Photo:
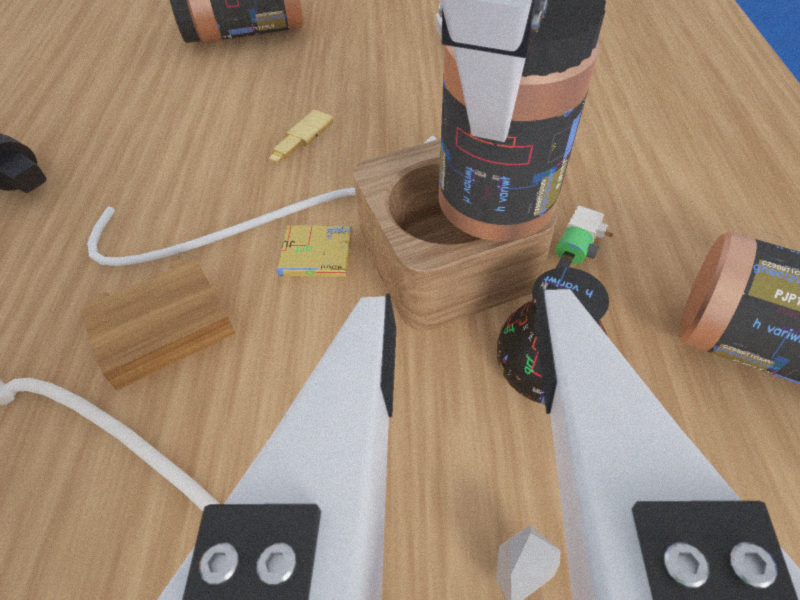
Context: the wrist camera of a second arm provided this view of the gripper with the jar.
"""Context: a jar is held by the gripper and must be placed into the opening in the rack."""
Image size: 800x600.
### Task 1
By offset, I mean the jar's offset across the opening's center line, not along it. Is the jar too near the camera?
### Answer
Yes
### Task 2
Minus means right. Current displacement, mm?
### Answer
-23.4 mm
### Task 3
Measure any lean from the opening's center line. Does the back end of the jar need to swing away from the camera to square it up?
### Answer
Yes
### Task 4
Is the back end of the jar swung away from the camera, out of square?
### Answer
No
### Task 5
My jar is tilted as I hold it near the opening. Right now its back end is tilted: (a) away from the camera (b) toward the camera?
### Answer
b
